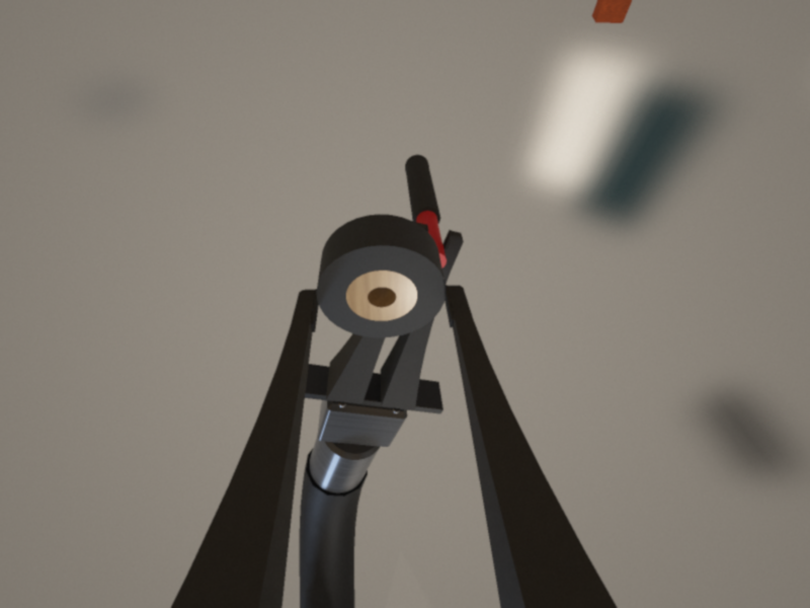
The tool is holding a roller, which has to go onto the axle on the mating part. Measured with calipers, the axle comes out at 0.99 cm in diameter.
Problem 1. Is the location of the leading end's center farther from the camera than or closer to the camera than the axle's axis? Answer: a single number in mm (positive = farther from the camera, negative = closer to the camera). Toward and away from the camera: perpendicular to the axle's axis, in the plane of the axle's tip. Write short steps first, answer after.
Leading end at (380, 263), axle at (434, 262)
Gap along the axis ≈ 7.8 mm
Pushed straight on, it lands at (380, 251)
Its miss has a component of 16.9 px closer to the camera
Scale that way ≈ 1.88 px/mm
Offset = 16.9 / 1.88 = 9.0 mm
Answer: -9.0
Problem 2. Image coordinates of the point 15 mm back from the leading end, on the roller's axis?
(381, 290)
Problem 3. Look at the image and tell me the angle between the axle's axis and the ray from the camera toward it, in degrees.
41 degrees
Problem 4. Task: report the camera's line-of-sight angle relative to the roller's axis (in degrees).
40 degrees
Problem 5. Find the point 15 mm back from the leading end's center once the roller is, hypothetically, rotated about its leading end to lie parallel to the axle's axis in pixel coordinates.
(381, 290)
